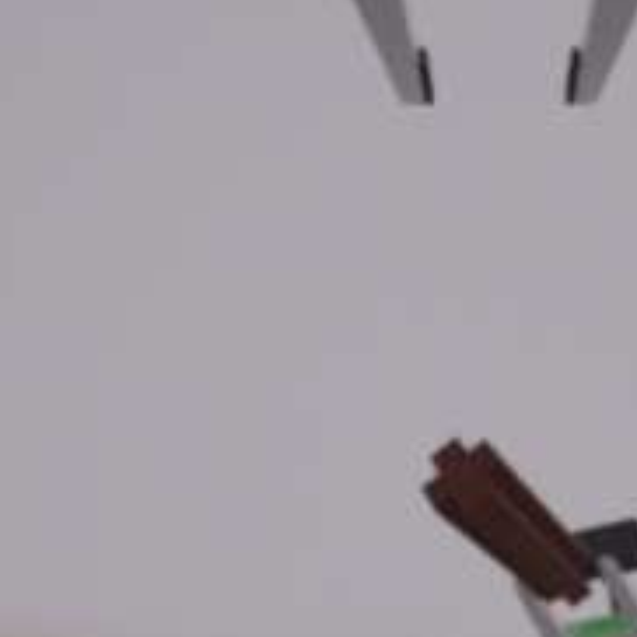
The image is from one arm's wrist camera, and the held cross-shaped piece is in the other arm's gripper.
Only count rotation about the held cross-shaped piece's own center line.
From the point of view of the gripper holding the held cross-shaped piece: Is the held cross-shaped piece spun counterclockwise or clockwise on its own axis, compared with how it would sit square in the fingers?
Clockwise
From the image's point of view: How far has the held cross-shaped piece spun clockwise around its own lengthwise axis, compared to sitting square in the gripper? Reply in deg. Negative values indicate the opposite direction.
-24
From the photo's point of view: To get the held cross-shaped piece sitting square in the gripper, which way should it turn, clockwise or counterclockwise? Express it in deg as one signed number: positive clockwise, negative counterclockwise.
+24
